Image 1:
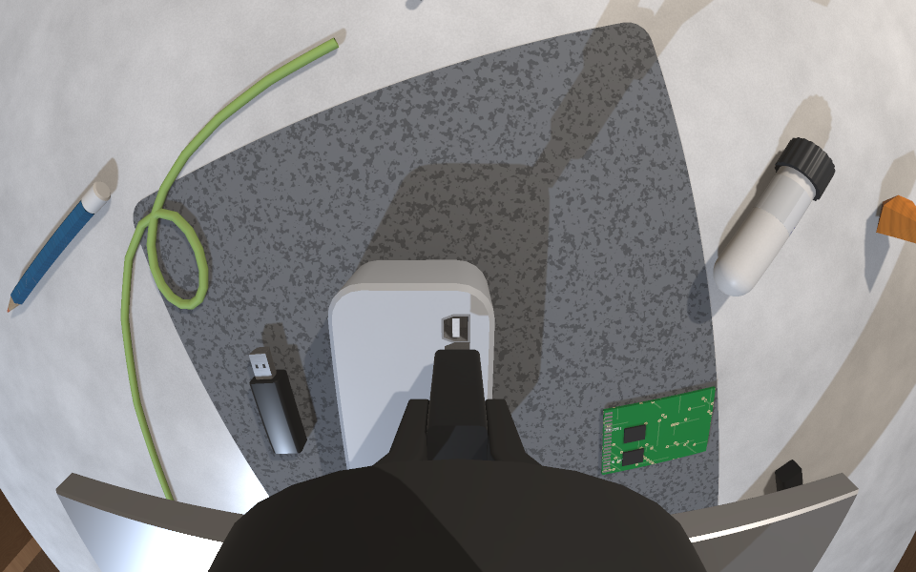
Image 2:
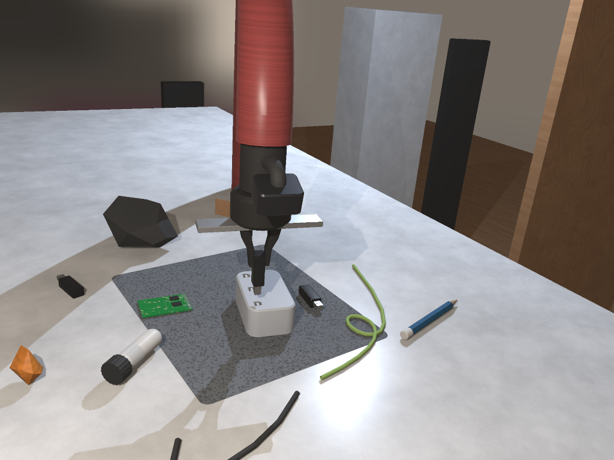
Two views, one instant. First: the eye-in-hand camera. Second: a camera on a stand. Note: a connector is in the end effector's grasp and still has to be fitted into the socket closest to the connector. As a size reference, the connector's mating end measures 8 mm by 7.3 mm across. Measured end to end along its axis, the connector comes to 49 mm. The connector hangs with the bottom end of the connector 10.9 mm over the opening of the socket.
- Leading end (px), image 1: [457, 354]
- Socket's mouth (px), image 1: [455, 328]
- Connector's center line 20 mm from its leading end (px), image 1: [457, 386]
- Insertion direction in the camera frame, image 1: [0.00, -0.27, 0.96]
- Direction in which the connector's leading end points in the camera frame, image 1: [0.00, -0.27, 0.96]
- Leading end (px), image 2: [257, 293]
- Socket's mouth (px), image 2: [257, 303]
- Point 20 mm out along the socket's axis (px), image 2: [258, 287]
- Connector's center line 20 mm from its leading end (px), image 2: [257, 277]
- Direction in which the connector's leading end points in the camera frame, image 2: [-0.08, 0.92, 0.39]
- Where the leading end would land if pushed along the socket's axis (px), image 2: [256, 301]
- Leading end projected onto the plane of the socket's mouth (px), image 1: [457, 340]

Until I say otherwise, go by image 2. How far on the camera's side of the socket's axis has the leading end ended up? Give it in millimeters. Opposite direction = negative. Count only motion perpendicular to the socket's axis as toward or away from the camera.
-3.6

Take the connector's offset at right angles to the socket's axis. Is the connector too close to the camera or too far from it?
Too far

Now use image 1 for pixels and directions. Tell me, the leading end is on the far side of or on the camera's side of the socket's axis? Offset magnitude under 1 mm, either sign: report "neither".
Far side

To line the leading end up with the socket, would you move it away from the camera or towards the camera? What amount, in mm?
3.8 mm towards
